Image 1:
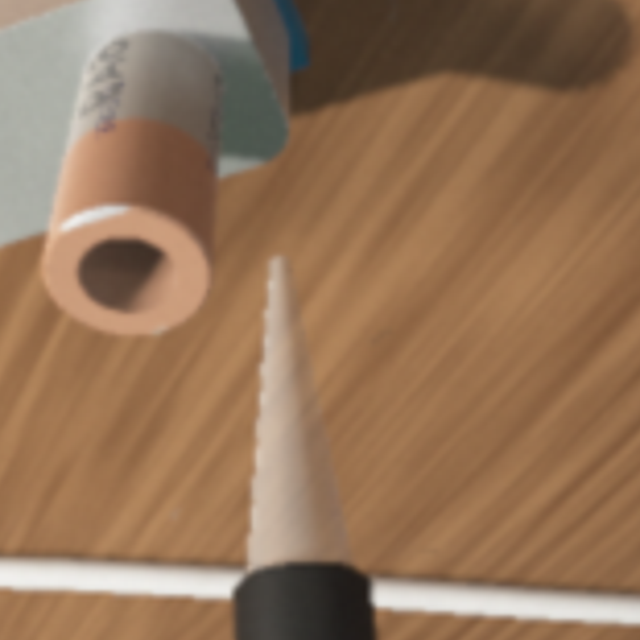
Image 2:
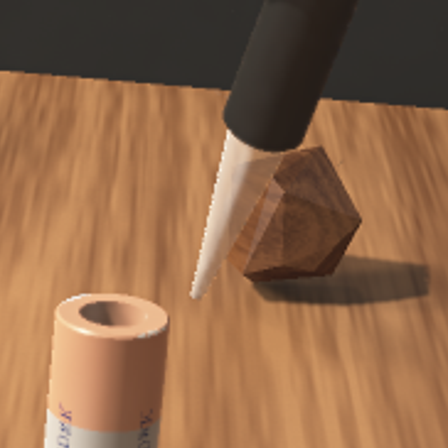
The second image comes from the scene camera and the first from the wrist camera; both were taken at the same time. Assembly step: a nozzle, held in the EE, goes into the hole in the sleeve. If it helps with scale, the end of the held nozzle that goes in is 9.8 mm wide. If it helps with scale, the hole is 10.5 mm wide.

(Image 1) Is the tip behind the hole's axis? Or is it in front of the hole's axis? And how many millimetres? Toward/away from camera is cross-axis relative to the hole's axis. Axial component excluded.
in front, 4 mm
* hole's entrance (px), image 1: x=127, y=275
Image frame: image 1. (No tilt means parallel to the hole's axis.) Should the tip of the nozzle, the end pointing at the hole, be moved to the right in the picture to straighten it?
Yes
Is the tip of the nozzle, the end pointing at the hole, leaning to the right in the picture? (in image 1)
No
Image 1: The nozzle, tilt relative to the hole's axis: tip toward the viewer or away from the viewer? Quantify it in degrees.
toward, 20°
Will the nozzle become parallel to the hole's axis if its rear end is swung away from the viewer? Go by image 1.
no
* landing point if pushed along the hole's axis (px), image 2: x=196, y=298
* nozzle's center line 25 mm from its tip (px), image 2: x=245, y=171
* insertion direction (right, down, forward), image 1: [-0.03, -0.71, 0.71]
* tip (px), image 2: x=197, y=295
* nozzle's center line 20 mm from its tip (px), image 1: x=292, y=445
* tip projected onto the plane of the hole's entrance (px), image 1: x=280, y=257
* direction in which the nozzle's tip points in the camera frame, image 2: [-0.29, 0.82, 0.50]
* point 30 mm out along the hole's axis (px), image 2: x=130, y=128
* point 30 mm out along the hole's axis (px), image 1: x=99, y=505
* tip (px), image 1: x=280, y=260
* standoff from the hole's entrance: 0 mm
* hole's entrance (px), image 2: x=113, y=313
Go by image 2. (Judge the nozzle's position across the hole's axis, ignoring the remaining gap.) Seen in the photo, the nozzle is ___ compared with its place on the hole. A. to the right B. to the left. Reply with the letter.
A
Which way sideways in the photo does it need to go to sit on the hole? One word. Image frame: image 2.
left
